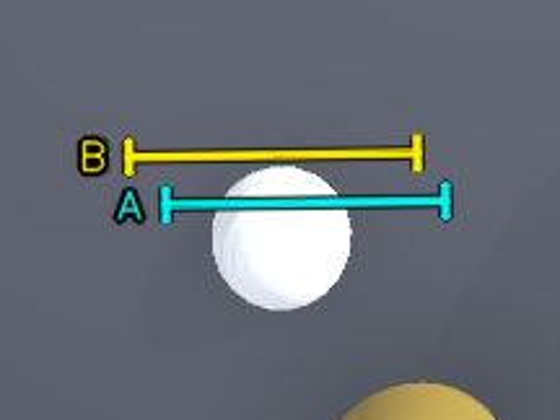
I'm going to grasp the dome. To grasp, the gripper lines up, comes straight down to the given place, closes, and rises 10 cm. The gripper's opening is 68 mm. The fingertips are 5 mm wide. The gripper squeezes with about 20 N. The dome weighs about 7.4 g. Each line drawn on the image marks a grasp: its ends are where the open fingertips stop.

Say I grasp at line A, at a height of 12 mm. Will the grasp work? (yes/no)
no
